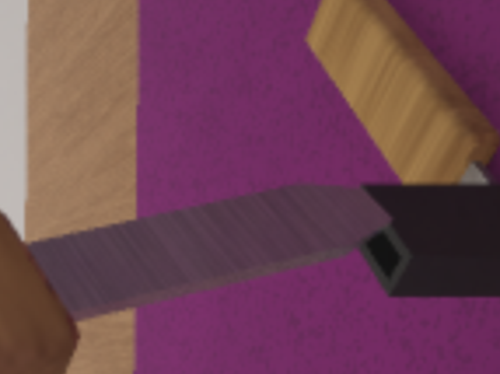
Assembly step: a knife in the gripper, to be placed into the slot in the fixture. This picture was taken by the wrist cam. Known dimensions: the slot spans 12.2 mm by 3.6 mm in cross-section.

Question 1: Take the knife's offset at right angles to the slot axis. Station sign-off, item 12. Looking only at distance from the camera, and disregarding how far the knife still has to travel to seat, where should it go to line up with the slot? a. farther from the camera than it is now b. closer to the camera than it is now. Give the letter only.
a
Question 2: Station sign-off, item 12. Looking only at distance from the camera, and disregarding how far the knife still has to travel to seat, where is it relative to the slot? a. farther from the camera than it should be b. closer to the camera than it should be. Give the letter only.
b
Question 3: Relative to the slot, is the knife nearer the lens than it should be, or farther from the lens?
Nearer
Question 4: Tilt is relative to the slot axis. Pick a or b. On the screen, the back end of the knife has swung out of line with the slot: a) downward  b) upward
a
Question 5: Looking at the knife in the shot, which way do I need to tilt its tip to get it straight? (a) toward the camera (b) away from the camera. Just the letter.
a
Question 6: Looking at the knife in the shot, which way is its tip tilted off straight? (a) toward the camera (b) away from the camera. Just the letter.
b
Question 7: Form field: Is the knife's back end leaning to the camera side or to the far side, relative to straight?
The back end leans 16° to the camera side.
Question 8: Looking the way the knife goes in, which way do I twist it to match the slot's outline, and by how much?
Counterclockwise, 8°
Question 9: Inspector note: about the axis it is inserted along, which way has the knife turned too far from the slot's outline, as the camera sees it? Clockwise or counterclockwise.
clockwise
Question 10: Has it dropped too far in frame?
No
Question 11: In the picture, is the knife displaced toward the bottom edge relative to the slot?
No
